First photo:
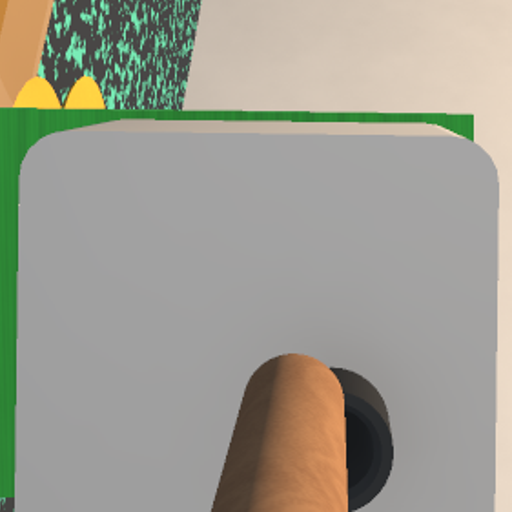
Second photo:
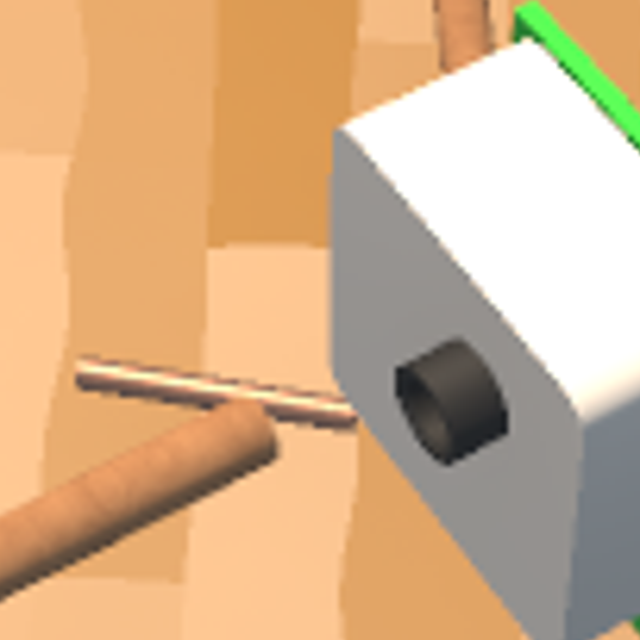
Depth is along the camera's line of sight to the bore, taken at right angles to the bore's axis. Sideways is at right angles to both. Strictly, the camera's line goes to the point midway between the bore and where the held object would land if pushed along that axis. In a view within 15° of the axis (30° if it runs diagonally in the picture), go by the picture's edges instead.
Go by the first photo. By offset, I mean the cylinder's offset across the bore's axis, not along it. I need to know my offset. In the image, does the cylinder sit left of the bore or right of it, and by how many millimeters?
Left of it, 6 mm
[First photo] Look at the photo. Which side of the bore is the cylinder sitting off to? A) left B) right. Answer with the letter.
A
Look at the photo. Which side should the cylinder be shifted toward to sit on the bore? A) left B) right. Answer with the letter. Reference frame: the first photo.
B
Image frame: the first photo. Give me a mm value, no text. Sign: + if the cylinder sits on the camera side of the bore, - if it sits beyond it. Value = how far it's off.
17
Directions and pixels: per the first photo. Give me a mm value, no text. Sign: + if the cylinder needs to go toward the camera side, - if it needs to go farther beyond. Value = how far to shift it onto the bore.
-17
